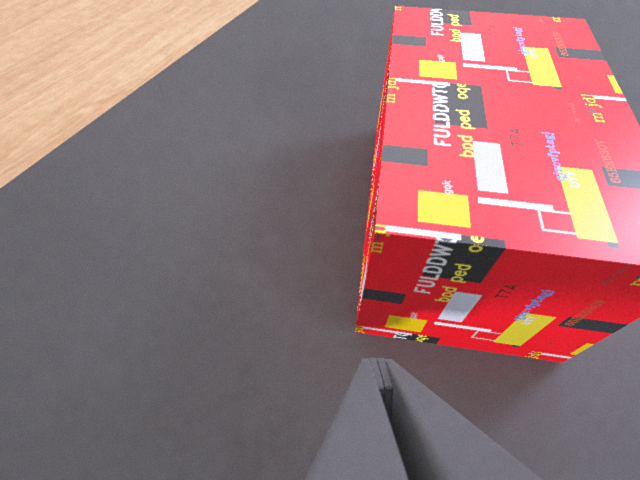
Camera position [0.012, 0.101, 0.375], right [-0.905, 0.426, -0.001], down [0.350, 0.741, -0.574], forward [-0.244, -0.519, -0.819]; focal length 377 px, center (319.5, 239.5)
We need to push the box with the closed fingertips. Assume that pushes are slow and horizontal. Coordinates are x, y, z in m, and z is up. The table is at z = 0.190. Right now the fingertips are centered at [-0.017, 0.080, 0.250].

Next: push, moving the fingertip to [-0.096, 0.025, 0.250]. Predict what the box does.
It slides along with almost no turn.

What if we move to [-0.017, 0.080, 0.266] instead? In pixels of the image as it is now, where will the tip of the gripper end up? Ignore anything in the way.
[381, 368]

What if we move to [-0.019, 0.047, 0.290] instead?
[337, 231]

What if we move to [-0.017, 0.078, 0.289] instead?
[391, 332]

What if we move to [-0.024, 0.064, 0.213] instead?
[358, 363]

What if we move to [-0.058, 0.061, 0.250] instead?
[445, 287]

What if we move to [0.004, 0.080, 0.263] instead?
[314, 404]

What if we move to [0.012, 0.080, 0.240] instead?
[290, 431]
